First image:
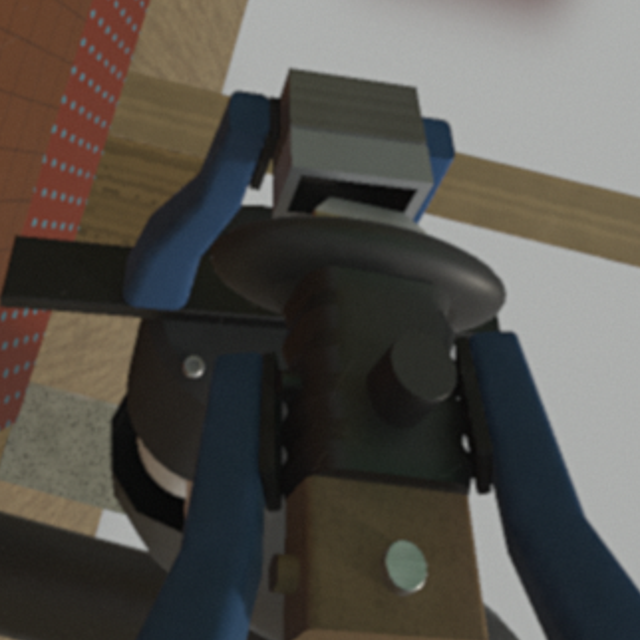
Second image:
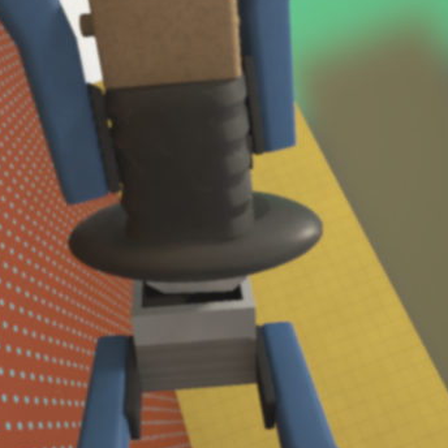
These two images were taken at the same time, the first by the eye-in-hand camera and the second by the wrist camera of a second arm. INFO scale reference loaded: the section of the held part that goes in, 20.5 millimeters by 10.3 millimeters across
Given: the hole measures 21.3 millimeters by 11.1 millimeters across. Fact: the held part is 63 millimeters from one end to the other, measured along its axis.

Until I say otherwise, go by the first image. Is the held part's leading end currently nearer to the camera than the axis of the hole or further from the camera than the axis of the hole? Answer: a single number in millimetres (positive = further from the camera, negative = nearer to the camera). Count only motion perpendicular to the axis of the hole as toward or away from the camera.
+1.7
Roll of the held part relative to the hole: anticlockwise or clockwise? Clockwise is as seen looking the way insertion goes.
clockwise
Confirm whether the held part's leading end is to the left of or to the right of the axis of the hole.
right
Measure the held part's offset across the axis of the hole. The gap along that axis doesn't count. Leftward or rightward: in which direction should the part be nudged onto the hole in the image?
Leftward
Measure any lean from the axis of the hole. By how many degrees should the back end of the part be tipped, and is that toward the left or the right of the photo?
2°, toward the right.
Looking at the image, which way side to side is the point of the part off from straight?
Right
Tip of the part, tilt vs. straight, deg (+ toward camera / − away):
-2°
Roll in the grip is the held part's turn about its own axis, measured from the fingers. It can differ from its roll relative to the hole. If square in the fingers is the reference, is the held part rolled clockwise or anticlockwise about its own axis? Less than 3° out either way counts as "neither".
clockwise
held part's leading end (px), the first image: (359, 216)
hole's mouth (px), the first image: (351, 200)
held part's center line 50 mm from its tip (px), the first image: (378, 526)
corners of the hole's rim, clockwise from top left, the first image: (301, 174), (418, 189), (398, 224), (286, 211)
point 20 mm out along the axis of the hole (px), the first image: (360, 303)
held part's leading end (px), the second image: (198, 280)
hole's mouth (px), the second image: (191, 285)
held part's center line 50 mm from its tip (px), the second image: (170, 55)
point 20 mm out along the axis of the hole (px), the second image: (185, 209)
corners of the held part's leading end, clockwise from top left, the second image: (168, 271), (230, 268), (231, 290), (165, 293)
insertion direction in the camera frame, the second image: [0.07, 0.89, 0.45]
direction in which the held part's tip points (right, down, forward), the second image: [0.11, 0.90, 0.43]
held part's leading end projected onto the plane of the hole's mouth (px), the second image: (199, 288)
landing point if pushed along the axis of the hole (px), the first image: (358, 205)
